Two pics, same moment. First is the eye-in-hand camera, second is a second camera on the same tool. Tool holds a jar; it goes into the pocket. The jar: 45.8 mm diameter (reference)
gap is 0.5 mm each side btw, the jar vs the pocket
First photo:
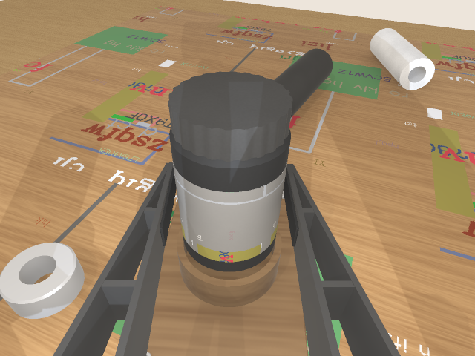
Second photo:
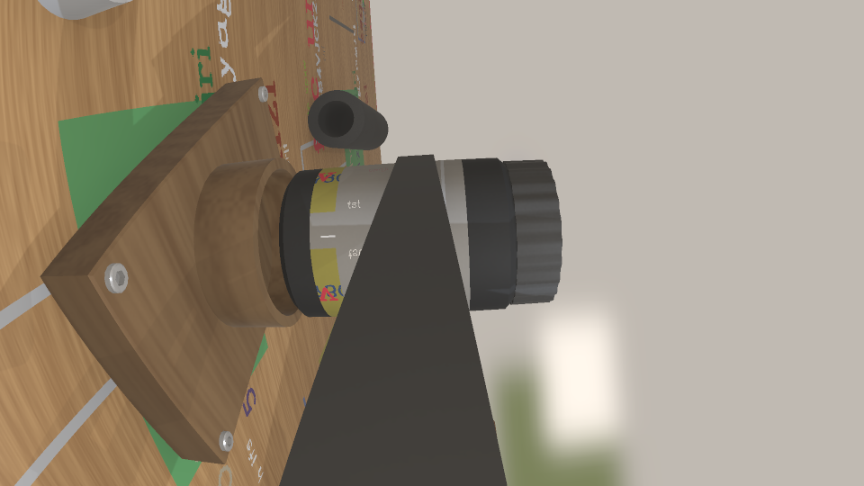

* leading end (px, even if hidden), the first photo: (229,234)
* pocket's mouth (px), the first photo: (229,239)
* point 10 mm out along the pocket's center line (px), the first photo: (229,226)
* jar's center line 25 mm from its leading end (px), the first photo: (229,198)
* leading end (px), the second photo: (302,244)
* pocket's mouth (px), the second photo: (287,242)
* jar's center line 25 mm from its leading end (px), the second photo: (380,239)
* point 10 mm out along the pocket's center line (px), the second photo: (316,240)
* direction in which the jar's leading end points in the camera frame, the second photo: [-1.00, 0.05, 0.03]
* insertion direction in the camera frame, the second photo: [-1.00, 0.05, 0.03]
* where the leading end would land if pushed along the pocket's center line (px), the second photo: (286,244)
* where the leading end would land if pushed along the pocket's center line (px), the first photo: (229,241)
